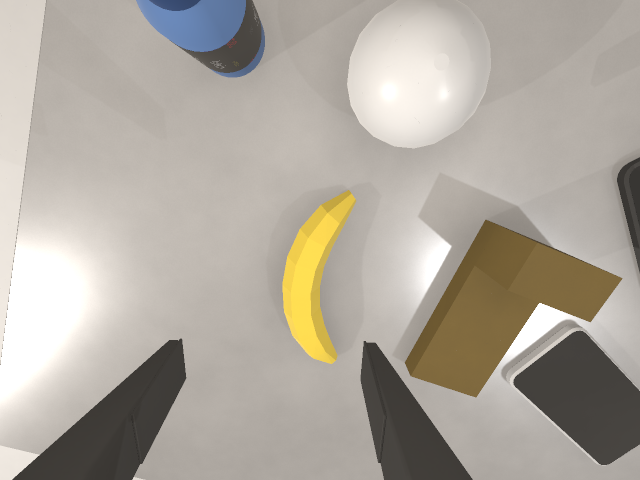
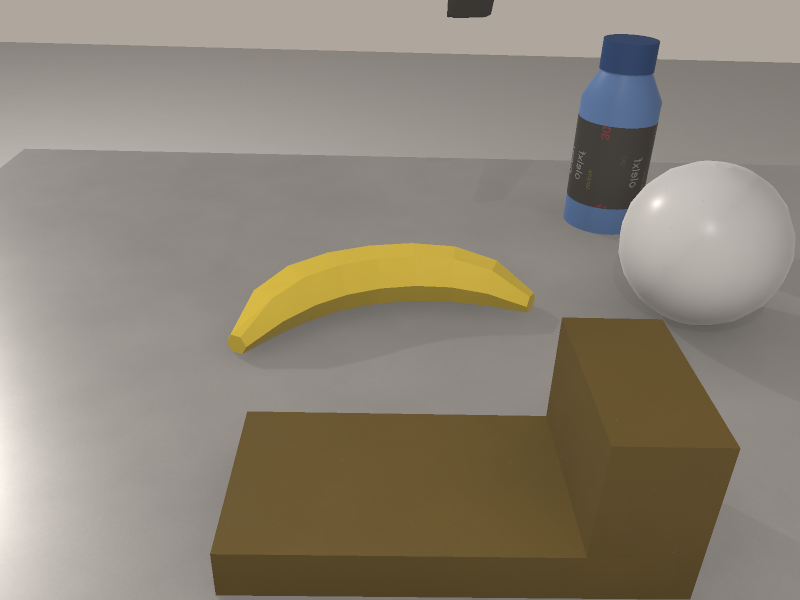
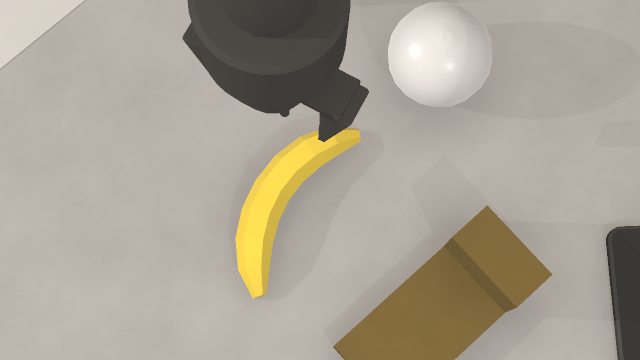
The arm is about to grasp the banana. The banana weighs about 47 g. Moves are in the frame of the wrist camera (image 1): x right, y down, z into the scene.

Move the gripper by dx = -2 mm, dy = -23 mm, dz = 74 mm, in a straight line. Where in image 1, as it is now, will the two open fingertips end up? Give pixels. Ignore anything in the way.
(235, 269) and (340, 271)

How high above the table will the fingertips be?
49 mm

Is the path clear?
Yes.
